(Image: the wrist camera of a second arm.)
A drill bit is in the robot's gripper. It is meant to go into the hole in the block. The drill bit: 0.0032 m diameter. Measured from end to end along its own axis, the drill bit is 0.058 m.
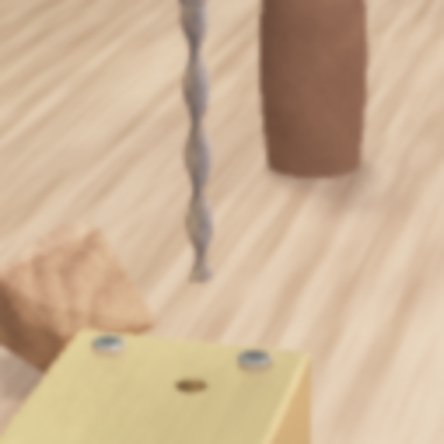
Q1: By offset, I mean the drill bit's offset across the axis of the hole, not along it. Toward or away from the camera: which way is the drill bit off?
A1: Away from the camera
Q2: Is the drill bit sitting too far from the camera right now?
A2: Yes
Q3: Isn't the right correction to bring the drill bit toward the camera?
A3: Yes
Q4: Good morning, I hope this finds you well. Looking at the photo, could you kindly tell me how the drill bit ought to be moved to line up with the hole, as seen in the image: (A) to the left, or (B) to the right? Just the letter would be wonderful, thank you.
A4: A
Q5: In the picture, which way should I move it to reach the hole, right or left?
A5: left
